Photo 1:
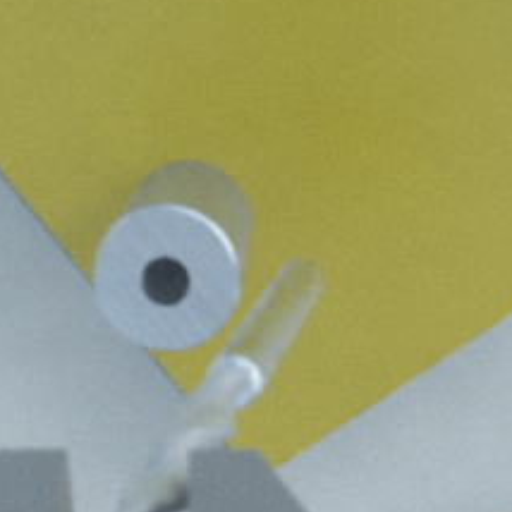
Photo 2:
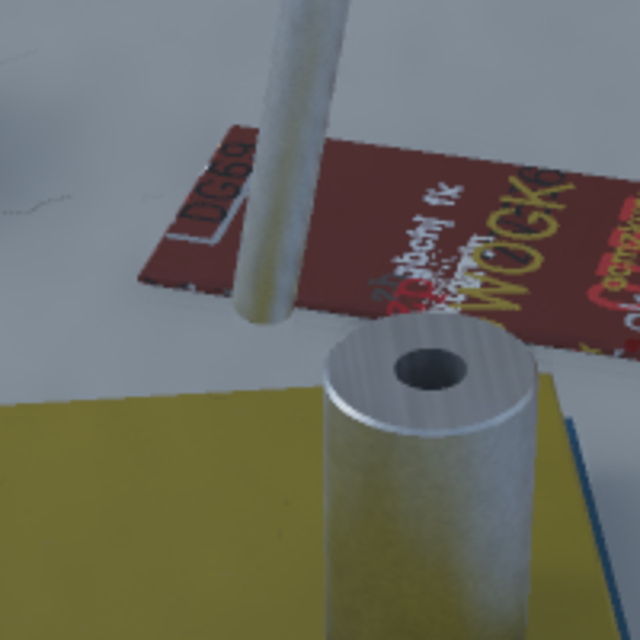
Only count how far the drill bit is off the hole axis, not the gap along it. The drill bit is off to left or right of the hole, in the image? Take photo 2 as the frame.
Left
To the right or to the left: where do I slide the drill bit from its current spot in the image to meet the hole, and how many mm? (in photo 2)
To the right, 14.8 mm
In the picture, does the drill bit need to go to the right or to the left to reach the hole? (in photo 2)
It needs to go to the right.
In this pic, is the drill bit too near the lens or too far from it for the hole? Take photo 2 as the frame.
Too far
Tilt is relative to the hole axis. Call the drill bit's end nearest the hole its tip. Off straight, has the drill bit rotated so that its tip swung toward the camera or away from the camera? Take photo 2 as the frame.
Away from the camera
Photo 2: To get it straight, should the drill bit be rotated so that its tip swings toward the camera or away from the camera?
Toward the camera
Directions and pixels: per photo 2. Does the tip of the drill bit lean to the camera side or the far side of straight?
It leans to the far side, by 5°.
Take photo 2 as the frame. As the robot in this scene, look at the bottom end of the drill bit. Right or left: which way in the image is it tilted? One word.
left
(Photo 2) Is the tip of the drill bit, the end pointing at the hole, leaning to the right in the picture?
No
